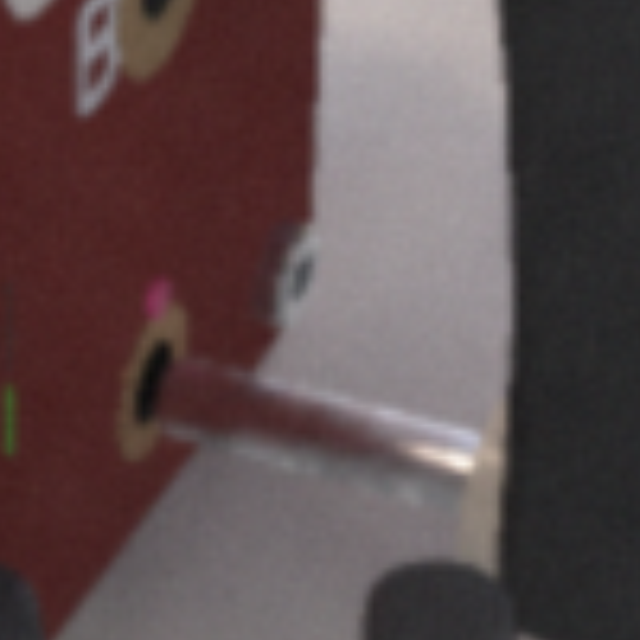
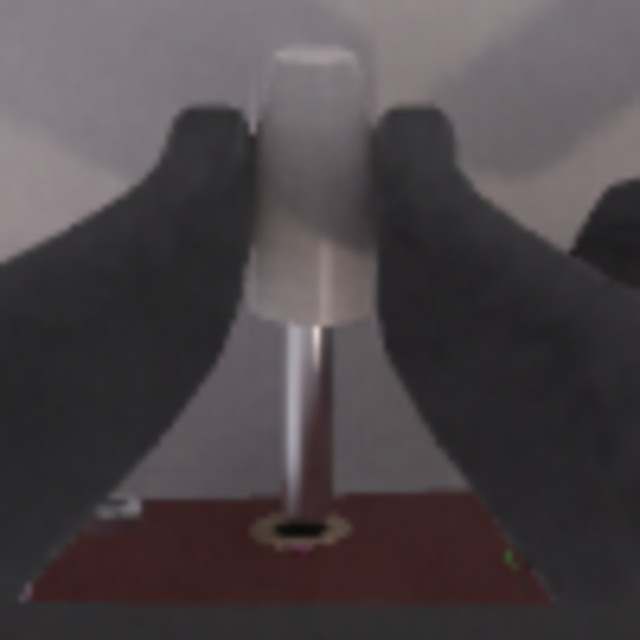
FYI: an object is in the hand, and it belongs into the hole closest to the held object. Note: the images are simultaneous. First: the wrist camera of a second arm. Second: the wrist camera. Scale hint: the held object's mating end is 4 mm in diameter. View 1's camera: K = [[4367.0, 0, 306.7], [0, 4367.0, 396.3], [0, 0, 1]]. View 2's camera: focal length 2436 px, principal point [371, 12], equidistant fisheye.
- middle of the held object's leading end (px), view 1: [164, 391]
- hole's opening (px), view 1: [152, 382]
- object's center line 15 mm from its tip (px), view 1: [441, 467]
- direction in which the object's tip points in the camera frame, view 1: [-0.90, -0.24, 0.35]
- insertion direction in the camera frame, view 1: [-0.92, -0.26, 0.29]
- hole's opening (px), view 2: [300, 529]
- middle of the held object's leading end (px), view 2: [307, 518]
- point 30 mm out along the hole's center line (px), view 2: [289, 167]
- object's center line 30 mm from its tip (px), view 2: [313, 159]
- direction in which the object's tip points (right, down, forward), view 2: [-0.02, 0.98, 0.18]
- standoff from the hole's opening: 0.9 mm
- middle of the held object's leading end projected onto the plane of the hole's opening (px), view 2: [307, 529]
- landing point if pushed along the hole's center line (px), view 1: [147, 386]
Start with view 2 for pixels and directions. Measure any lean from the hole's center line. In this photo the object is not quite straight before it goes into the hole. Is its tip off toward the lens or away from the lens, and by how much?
Away from the lens, 3°
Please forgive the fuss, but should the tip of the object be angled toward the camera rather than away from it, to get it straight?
Yes
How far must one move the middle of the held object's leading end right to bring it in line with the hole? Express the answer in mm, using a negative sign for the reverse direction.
-0.6
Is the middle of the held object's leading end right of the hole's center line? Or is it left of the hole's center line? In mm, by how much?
right, 0.6 mm
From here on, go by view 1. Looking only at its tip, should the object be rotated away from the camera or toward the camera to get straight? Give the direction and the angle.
Toward the camera, 4°
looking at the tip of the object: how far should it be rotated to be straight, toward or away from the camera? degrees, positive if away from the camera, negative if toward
-4°
